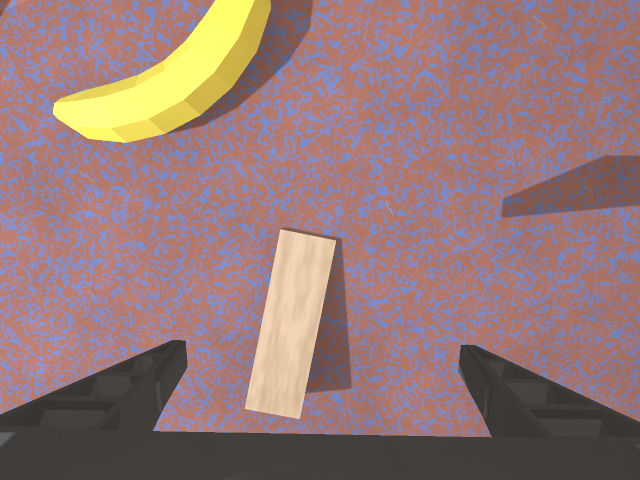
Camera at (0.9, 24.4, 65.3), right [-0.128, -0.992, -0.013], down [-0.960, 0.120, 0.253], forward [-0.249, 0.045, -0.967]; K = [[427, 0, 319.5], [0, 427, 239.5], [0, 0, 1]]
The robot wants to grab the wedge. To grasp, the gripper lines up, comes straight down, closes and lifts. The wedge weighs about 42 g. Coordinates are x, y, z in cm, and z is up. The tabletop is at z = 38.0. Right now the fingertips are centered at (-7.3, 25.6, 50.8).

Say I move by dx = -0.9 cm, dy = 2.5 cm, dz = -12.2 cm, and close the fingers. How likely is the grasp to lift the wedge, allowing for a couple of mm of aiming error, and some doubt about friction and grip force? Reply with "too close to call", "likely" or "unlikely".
likely

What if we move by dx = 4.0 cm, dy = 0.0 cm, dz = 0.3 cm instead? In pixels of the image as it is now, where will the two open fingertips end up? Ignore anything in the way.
(161, 256) and (456, 260)

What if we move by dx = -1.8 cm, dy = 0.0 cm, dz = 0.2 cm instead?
(195, 398) and (462, 402)

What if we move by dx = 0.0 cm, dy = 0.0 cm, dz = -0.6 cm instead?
(190, 345) and (452, 349)

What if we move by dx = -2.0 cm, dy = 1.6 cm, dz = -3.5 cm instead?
(185, 357) and (404, 360)
